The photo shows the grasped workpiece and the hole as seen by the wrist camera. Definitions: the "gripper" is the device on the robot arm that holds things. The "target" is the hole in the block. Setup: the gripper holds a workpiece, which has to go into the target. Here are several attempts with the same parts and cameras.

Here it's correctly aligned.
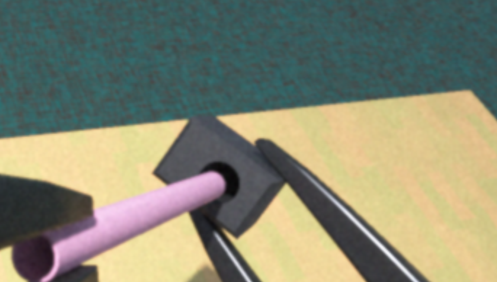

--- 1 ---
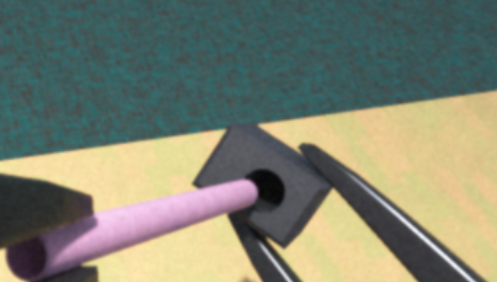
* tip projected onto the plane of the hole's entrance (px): x=247, y=191

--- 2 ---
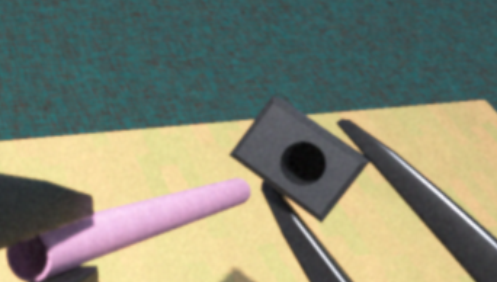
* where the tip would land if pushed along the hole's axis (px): x=242, y=189

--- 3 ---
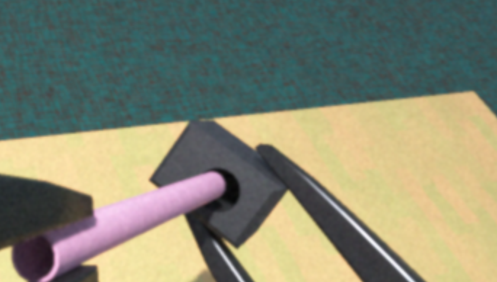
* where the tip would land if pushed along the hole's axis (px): x=211, y=185

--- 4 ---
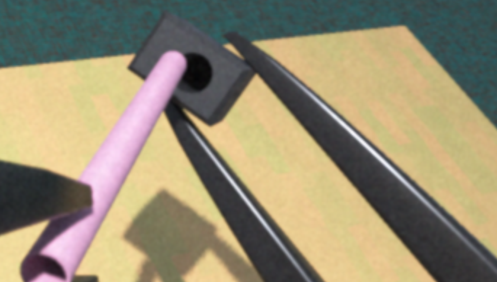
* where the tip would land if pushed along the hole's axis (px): x=185, y=65

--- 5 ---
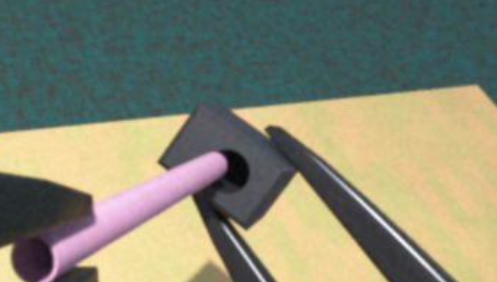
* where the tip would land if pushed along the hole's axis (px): x=214, y=165
